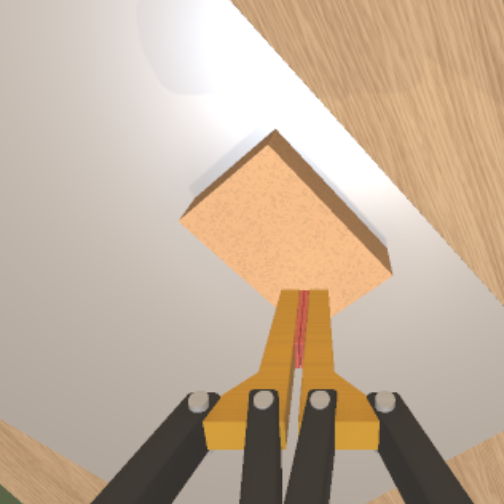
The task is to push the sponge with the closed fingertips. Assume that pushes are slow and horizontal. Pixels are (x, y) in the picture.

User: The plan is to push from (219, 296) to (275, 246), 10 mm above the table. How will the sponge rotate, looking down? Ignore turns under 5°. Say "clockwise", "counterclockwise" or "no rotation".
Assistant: no rotation
